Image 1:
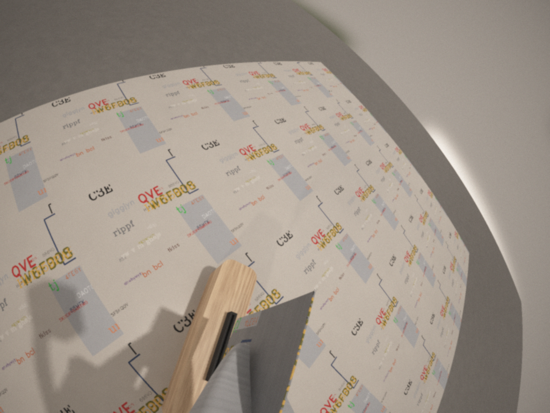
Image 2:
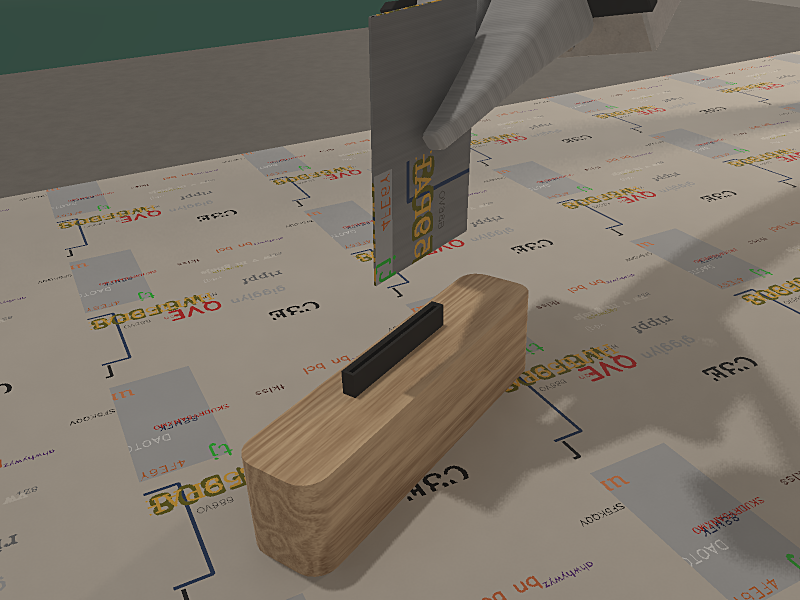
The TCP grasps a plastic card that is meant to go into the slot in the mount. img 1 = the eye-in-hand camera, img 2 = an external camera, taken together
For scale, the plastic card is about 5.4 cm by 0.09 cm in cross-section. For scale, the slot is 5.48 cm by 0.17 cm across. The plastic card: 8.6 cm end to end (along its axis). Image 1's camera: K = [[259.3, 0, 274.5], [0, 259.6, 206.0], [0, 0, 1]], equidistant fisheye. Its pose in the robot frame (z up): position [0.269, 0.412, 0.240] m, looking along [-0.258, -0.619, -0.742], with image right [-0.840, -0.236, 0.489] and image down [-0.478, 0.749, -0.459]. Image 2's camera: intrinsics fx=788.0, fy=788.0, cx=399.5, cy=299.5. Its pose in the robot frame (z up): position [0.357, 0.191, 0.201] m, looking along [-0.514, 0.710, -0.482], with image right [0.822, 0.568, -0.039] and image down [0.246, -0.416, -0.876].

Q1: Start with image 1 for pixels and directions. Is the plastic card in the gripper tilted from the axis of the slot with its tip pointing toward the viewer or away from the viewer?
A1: away

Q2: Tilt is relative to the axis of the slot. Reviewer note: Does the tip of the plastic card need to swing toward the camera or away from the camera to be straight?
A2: The tip needs to swing 3° toward the camera.

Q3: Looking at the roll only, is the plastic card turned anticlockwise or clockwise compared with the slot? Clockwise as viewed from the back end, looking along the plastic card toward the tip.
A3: clockwise

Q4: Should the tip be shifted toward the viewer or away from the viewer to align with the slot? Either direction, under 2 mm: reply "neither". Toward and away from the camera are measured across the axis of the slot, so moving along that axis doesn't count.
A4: away

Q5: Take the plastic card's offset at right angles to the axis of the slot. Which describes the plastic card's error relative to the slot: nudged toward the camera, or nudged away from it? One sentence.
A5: It's nudged toward the camera.

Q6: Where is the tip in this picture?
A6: [223, 356]

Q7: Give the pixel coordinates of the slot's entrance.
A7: [223, 347]

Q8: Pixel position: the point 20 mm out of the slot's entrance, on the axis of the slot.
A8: [232, 347]

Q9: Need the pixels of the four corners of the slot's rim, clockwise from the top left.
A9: [232, 314], [234, 315], [213, 380], [211, 379]

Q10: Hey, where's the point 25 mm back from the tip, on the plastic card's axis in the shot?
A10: [236, 357]

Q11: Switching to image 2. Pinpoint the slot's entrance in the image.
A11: [395, 335]

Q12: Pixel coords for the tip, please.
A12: [423, 256]

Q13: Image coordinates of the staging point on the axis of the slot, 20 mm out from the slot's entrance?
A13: [393, 288]

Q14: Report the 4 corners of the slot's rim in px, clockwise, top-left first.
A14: [349, 369], [432, 304], [436, 305], [353, 370]

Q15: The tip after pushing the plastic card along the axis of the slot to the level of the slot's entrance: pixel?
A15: [425, 330]

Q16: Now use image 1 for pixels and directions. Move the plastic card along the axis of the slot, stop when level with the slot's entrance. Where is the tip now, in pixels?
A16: [210, 354]
